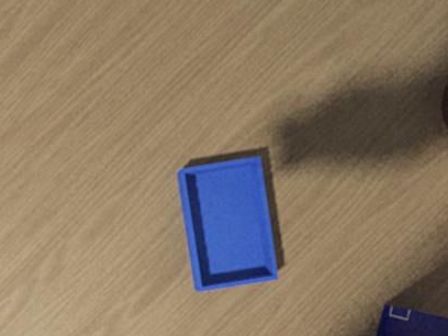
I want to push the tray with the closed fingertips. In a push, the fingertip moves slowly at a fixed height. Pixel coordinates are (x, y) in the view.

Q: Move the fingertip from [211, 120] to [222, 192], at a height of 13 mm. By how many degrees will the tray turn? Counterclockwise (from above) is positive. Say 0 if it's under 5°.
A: 0
